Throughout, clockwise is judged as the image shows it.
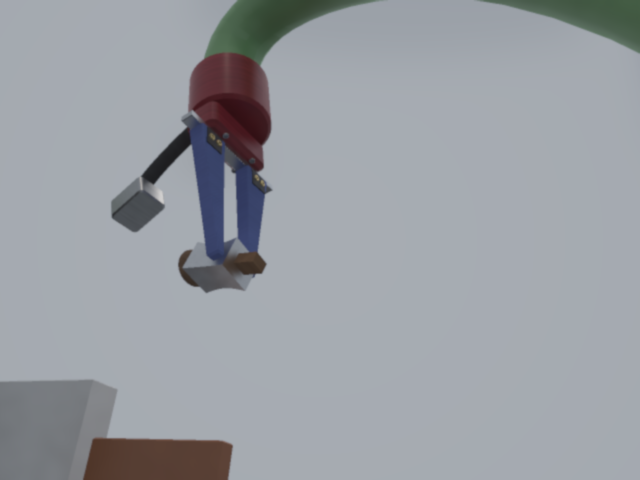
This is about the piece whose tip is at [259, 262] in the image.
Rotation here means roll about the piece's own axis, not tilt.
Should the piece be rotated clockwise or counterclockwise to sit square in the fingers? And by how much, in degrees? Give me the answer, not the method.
counterclockwise, 12°
